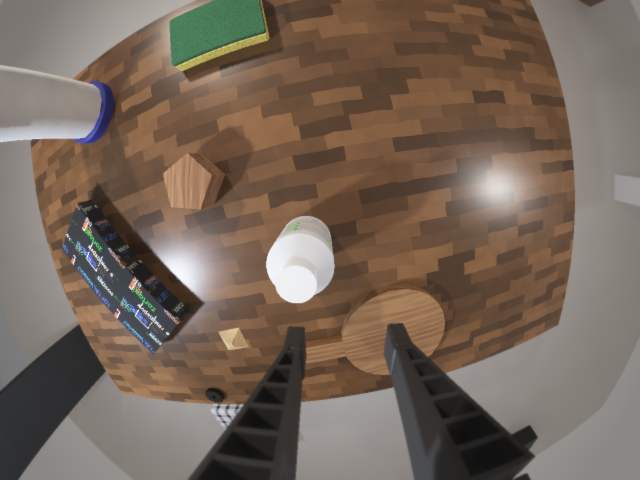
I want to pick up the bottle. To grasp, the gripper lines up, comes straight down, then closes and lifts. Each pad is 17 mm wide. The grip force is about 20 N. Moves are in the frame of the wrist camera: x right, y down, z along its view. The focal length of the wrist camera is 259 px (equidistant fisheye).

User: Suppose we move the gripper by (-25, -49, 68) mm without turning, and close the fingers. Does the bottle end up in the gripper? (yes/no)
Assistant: no

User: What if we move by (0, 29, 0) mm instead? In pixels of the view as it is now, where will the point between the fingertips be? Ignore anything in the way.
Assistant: (344, 390)

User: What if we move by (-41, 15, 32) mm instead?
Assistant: (274, 343)

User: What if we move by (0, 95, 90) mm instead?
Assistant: (333, 396)

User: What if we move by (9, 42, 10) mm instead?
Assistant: (358, 398)

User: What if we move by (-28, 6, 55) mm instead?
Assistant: (297, 319)

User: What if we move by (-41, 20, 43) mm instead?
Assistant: (277, 343)

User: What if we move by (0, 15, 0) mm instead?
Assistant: (345, 368)

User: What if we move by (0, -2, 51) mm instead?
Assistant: (339, 310)
